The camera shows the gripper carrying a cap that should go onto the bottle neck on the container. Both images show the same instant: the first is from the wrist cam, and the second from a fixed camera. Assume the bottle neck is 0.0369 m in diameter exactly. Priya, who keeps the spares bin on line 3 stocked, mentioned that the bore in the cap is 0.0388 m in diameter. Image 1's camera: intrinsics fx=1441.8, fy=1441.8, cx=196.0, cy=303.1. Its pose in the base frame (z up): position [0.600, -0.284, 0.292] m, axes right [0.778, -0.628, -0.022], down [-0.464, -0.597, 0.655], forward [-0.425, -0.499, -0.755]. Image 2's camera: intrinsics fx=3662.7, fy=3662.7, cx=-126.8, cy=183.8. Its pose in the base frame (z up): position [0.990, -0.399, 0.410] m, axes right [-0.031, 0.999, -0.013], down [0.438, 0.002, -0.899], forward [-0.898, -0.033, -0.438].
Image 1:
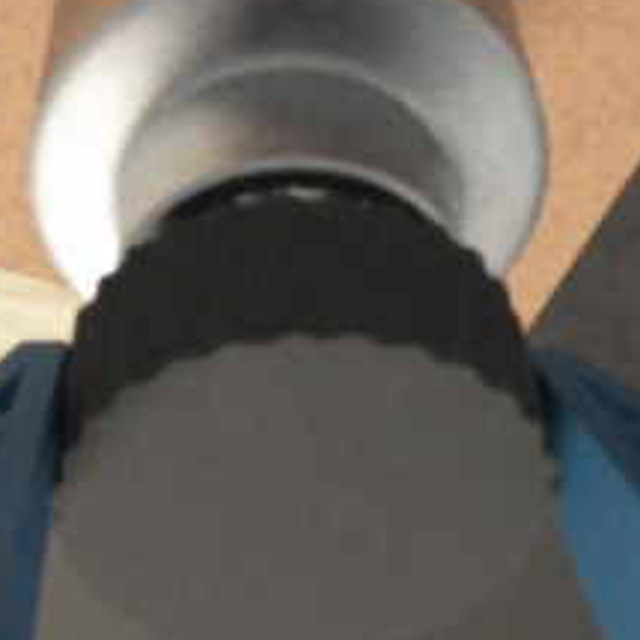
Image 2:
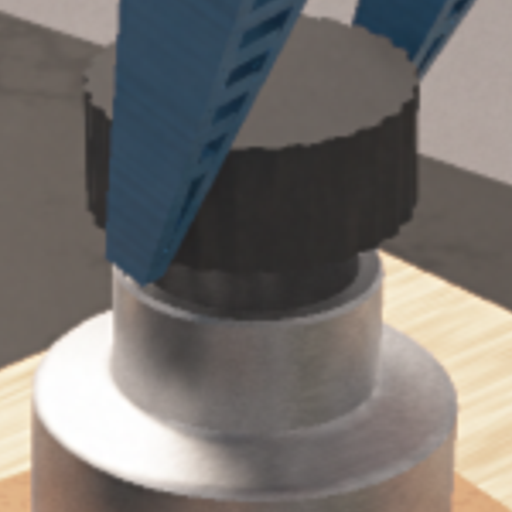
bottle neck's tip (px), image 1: (290, 309)
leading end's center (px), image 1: (293, 372)
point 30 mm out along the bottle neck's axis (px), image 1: (300, 536)
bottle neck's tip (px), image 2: (248, 259)
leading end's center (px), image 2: (251, 198)
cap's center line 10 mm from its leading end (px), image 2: (250, 131)
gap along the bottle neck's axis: 9.3 mm
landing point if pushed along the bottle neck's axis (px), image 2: (248, 259)
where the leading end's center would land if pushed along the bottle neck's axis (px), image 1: (290, 308)

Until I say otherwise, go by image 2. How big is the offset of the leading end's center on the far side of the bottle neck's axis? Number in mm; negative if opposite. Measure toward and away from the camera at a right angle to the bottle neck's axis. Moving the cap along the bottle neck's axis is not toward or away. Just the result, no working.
0.0

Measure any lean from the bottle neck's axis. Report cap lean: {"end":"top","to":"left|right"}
{"end":"top","to":"left"}

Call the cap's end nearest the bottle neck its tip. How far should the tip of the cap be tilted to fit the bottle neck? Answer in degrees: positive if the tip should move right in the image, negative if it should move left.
-2°

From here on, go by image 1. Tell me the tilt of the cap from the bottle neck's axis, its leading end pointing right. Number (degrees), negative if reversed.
-1

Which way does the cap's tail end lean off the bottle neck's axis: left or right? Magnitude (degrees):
right, 1°
